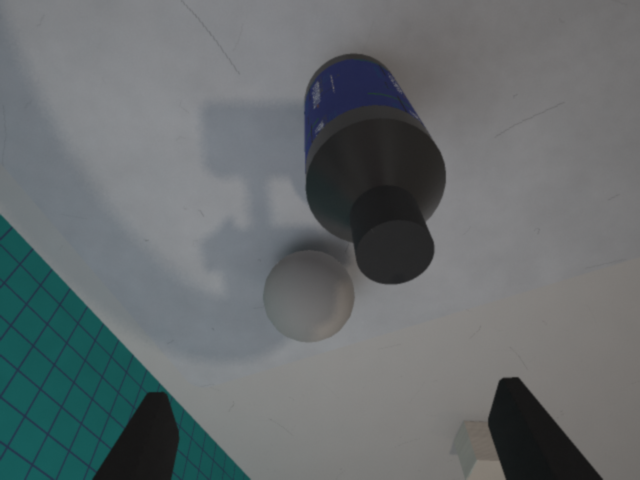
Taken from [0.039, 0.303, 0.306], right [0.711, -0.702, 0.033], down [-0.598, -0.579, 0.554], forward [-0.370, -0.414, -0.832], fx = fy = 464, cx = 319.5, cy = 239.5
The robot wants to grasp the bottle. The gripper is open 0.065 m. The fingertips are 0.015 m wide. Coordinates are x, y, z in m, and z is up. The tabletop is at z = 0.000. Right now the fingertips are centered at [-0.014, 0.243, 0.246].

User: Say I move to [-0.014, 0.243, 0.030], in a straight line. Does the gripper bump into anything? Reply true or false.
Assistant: true

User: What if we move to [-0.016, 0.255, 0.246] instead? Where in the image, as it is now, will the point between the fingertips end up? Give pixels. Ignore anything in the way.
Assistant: [283, 386]

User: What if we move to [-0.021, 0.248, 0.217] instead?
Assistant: [291, 313]
